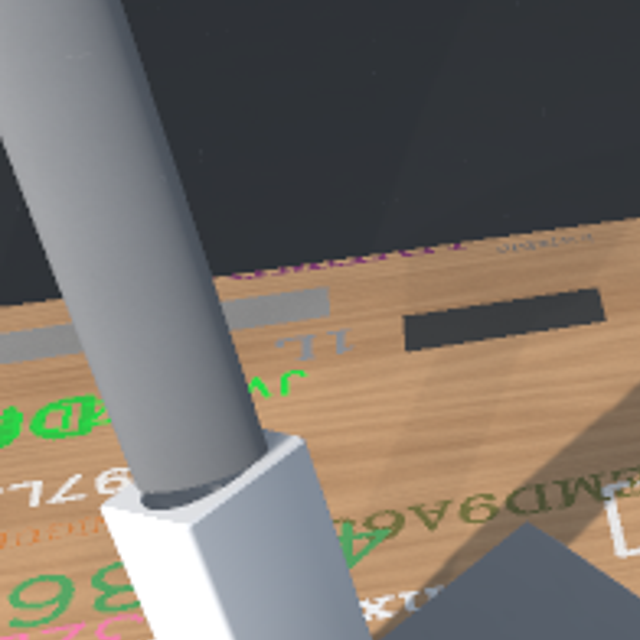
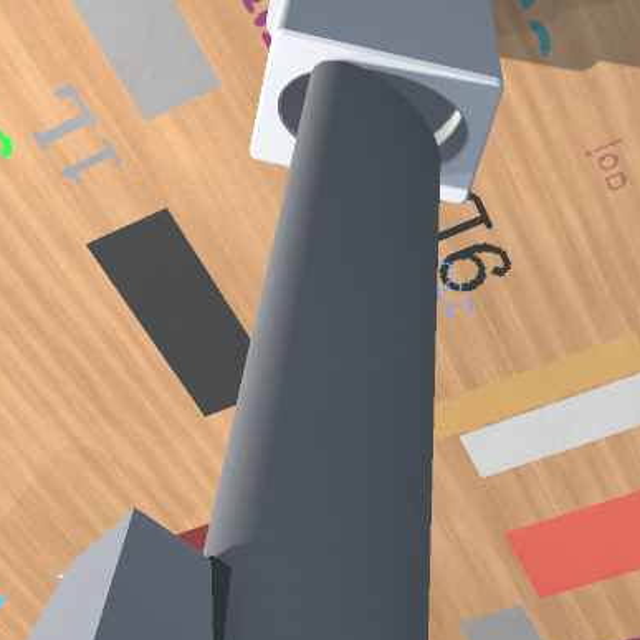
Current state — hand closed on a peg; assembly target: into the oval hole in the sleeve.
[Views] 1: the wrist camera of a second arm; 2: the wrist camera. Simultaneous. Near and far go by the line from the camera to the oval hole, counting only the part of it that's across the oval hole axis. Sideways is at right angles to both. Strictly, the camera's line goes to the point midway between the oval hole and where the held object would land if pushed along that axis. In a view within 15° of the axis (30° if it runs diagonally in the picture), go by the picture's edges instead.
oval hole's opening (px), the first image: (204, 470)
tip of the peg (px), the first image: (203, 467)
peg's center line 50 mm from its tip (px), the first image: (84, 134)
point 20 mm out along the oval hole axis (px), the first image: (156, 344)
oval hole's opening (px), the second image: (373, 121)
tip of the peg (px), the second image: (376, 121)
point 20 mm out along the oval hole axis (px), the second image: (368, 211)
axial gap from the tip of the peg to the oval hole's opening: 0.4 mm
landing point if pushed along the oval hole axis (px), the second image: (376, 120)
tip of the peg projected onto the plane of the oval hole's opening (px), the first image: (204, 469)

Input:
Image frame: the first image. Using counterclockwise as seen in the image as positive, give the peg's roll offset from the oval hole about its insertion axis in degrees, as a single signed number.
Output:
-31

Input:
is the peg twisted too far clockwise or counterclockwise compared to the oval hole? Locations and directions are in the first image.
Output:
clockwise

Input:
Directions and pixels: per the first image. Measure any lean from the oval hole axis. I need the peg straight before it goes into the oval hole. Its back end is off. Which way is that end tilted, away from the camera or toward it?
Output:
Toward the camera.

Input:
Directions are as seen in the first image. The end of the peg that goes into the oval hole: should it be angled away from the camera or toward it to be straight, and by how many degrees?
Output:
Toward the camera, 3°

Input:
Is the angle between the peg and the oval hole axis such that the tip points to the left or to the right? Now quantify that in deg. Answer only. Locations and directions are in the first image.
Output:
left, 1°
